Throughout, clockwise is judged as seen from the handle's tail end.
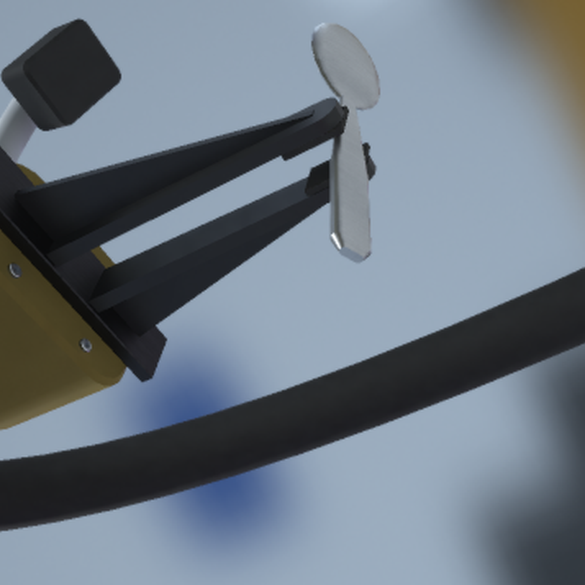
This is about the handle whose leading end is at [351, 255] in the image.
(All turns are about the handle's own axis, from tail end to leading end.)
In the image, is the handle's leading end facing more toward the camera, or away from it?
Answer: Toward
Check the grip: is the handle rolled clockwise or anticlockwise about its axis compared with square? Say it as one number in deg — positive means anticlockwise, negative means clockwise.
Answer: -24
